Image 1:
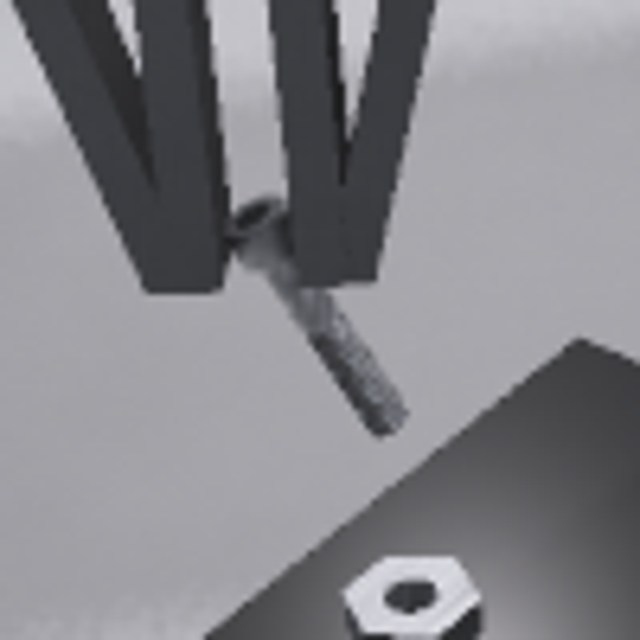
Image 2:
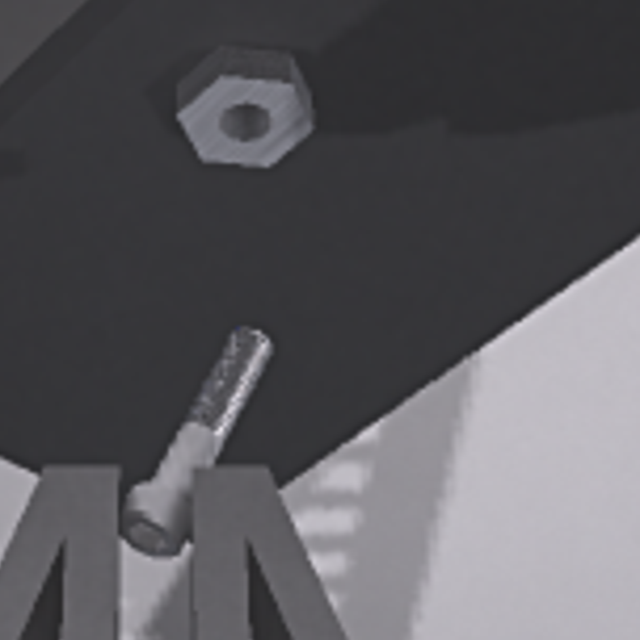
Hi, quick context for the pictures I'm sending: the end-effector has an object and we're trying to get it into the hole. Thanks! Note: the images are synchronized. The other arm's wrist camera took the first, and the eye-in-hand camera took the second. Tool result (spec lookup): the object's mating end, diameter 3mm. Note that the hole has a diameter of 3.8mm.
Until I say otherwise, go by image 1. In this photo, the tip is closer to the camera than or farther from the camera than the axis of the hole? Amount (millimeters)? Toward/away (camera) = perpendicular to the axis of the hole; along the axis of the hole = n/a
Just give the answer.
3 mm closer
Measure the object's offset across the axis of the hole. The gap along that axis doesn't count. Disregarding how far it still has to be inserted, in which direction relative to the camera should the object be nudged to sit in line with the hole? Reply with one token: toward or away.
away
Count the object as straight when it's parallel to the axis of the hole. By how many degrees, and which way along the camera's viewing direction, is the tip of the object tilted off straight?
3° toward the camera
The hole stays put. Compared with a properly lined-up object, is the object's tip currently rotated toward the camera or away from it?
The tip is rotated 3° toward the camera.
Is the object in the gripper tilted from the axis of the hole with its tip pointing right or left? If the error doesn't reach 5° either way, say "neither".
Right
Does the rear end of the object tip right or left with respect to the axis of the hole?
Left
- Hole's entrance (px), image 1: (411, 595)
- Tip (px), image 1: (389, 422)
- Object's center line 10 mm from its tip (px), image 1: (313, 308)
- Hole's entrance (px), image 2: (245, 122)
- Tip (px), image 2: (252, 342)
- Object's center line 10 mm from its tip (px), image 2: (194, 450)
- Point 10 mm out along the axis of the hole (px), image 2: (249, 228)
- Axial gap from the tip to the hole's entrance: 17 mm
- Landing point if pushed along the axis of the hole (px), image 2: (246, 155)
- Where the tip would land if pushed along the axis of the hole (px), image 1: (412, 626)
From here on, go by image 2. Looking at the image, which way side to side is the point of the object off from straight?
Right
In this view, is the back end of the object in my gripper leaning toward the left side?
Yes
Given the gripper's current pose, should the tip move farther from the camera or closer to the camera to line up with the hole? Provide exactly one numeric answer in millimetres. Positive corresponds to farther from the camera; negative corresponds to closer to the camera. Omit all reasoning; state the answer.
-3
